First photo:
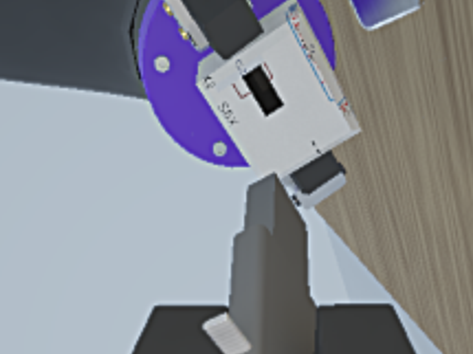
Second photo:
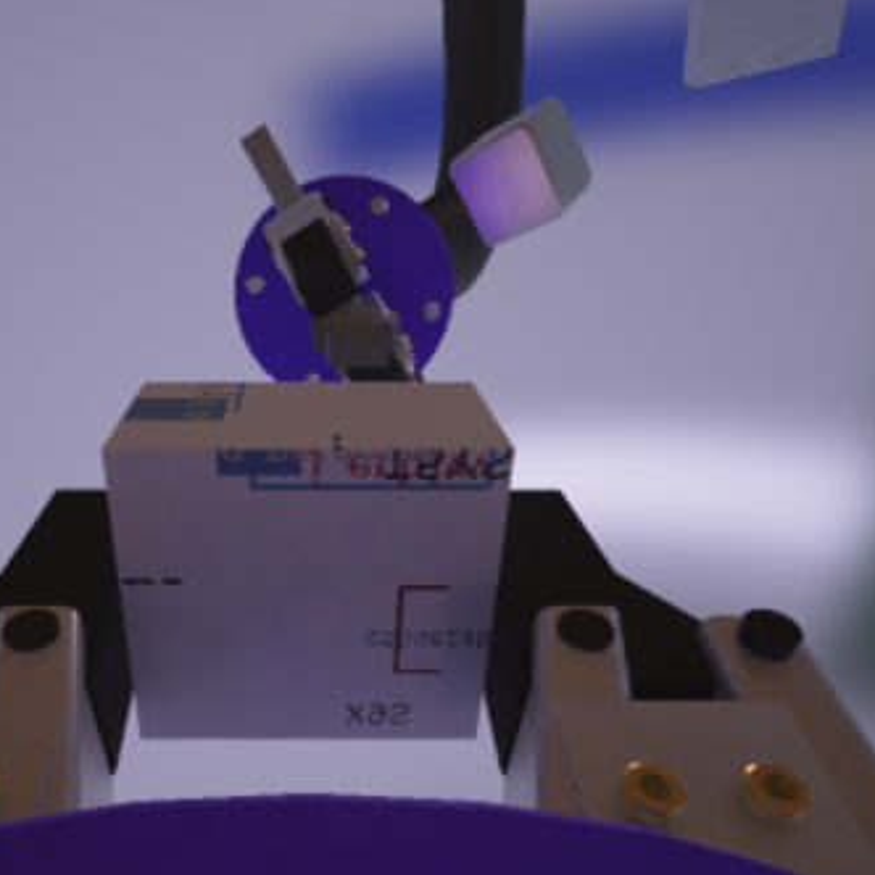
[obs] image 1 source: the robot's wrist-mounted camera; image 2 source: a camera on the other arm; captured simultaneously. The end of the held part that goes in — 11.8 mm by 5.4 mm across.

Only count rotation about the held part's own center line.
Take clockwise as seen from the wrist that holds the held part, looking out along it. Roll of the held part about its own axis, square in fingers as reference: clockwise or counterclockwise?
counterclockwise
